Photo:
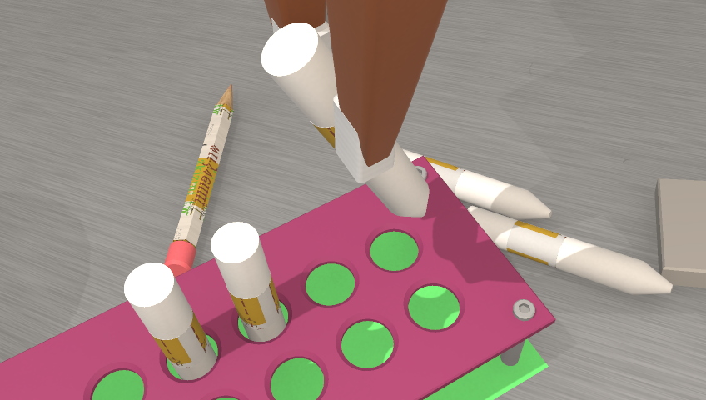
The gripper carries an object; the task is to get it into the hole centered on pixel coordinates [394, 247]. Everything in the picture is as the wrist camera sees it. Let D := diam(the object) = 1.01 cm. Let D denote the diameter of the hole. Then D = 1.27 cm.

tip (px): (420, 212)
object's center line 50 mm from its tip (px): (324, 92)
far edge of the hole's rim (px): (394, 226)
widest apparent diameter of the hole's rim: 49 px
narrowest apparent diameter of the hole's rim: 42 px
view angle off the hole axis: 31 degrees
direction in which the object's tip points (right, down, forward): [0.40, 0.42, 0.81]
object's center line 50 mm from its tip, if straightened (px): (426, 48)
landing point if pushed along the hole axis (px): (419, 264)
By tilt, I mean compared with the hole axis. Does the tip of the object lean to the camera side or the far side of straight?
It leans to the far side, by 8°.
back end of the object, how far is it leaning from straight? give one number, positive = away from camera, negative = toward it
-8°
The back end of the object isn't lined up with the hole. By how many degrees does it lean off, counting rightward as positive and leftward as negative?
-20°
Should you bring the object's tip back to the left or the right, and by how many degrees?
The left, 20°
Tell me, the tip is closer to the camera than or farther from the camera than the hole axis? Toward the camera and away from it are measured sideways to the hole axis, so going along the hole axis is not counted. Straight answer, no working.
closer
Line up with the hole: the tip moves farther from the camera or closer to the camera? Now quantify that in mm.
farther, 5 mm
